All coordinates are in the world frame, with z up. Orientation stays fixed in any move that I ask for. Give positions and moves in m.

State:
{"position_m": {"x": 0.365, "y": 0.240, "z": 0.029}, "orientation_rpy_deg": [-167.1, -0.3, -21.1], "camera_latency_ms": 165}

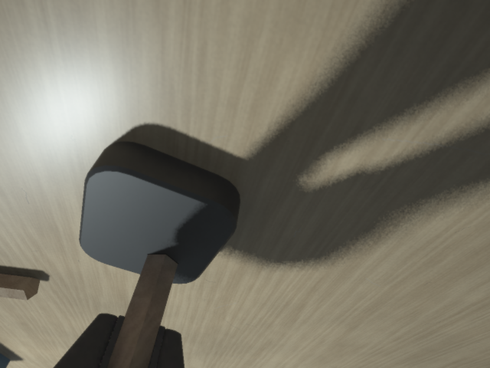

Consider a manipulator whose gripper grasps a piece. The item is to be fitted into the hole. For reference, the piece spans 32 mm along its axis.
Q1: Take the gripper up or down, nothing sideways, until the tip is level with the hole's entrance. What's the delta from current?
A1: {"x": 0.000, "y": 0.000, "z": 0.000}
